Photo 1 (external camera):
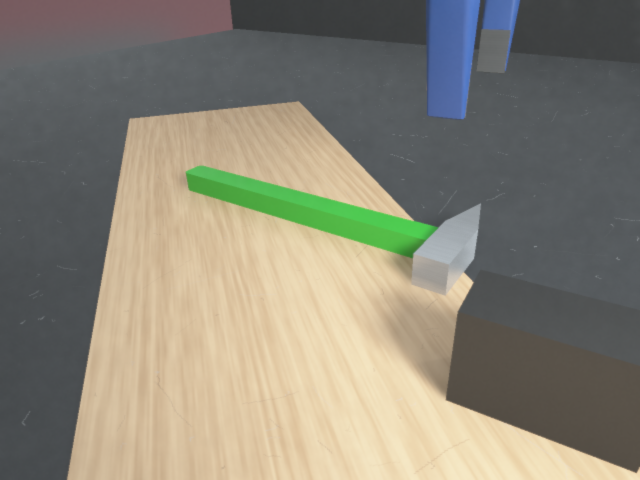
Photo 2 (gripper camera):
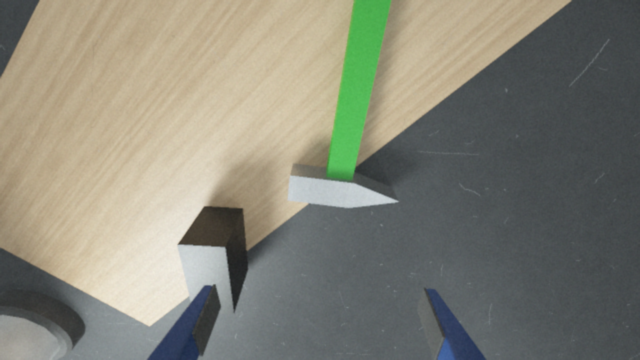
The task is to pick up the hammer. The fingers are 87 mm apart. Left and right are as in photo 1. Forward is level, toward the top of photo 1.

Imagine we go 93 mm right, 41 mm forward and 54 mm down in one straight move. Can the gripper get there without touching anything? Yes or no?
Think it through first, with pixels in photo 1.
Path of the gripper's tip: (471, 91) to (600, 162)
Height above the table: 103 mm to 48 mm
Nothing is in the way.
Answer: Yes
